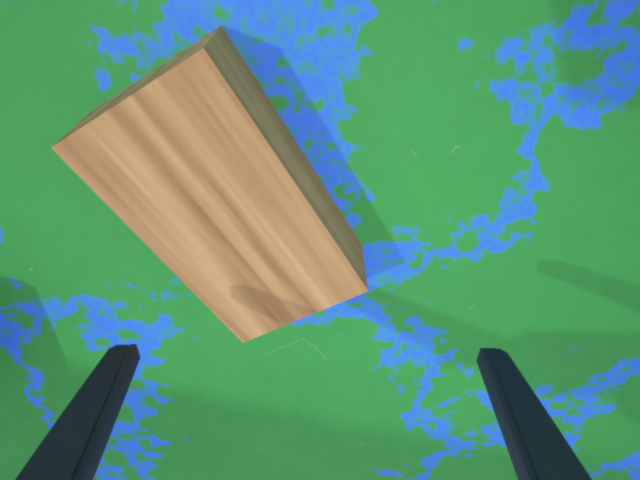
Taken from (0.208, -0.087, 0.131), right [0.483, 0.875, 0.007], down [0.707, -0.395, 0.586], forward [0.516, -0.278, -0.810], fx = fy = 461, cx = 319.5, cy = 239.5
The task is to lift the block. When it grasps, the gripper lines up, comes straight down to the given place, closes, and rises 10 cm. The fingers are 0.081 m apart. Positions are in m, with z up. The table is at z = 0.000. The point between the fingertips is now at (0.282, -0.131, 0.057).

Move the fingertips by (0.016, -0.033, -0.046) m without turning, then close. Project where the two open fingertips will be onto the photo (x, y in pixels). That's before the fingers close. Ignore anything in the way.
(138, 307) and (365, 310)

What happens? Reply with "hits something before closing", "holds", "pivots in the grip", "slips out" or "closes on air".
slips out

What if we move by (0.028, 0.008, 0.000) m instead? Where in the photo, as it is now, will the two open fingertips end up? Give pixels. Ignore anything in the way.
(233, 401) and (537, 403)

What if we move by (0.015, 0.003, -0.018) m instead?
(203, 325) and (486, 328)

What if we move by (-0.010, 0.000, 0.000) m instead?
(109, 324) and (464, 328)

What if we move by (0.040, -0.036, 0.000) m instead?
(140, 465) and (405, 467)

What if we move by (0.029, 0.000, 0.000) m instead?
(211, 411) and (509, 414)

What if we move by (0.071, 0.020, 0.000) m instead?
(349, 464) and (611, 466)

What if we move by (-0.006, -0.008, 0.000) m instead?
(98, 346) and (439, 350)
